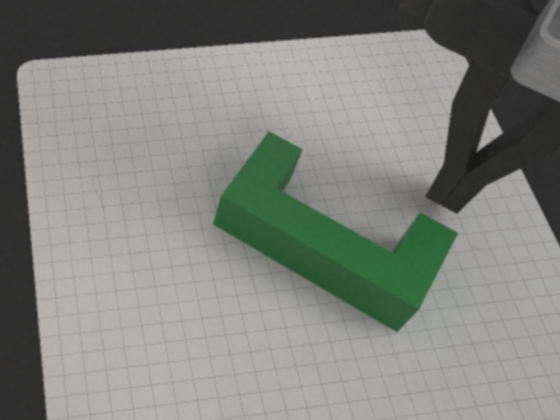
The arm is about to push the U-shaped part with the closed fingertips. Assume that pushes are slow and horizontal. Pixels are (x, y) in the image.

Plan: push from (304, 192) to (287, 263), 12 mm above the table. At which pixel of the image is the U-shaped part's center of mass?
(325, 236)

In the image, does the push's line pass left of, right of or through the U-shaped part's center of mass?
Left of it

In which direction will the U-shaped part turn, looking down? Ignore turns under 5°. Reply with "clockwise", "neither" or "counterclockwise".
counterclockwise
